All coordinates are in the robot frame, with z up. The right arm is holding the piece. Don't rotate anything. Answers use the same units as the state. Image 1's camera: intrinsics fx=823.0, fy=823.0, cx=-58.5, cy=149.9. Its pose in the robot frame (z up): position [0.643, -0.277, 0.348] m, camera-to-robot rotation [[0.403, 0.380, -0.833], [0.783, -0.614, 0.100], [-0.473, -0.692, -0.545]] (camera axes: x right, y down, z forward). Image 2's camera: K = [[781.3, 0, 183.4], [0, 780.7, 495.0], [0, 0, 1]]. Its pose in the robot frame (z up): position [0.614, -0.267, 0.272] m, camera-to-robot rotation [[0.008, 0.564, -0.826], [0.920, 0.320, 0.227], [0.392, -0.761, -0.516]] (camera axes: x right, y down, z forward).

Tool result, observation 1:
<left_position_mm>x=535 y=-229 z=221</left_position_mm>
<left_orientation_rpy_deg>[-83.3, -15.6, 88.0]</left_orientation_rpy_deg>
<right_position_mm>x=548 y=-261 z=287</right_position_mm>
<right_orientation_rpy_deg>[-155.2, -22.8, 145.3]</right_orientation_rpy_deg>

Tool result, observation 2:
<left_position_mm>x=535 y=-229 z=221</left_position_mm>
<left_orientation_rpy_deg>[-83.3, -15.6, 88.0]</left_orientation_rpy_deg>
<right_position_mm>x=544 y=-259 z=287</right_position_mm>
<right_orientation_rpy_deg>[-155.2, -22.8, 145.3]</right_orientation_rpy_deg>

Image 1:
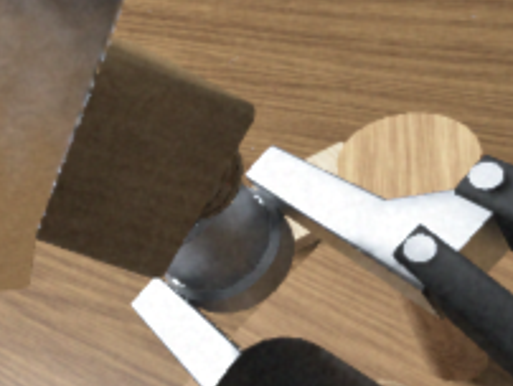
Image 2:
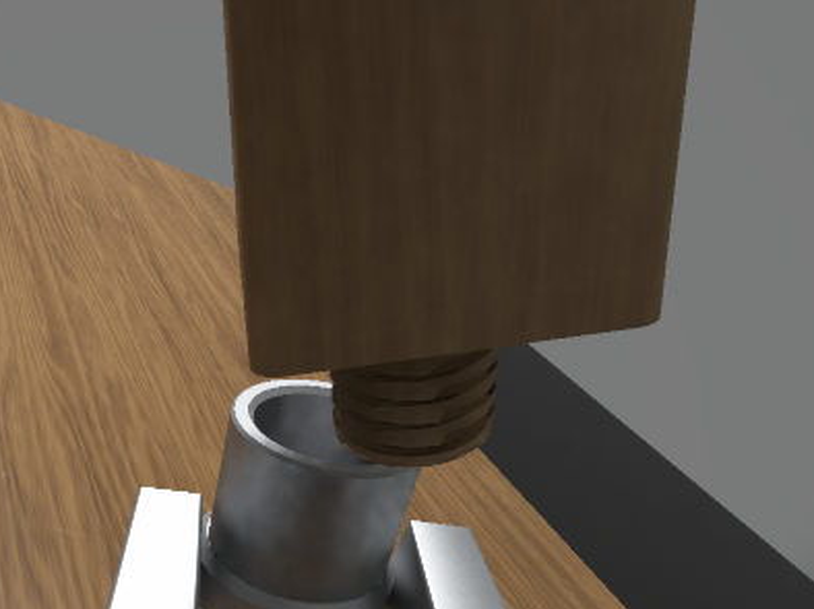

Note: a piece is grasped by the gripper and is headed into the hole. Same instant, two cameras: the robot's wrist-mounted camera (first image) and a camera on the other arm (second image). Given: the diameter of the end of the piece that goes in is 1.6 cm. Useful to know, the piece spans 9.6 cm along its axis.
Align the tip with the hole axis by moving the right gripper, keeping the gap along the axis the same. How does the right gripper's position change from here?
x=-8 y=-6 z=-2

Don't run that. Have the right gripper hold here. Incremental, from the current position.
x=0 y=0 z=0

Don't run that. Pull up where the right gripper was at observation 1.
x=548 y=-261 z=287

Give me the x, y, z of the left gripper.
x=535 y=-229 z=221
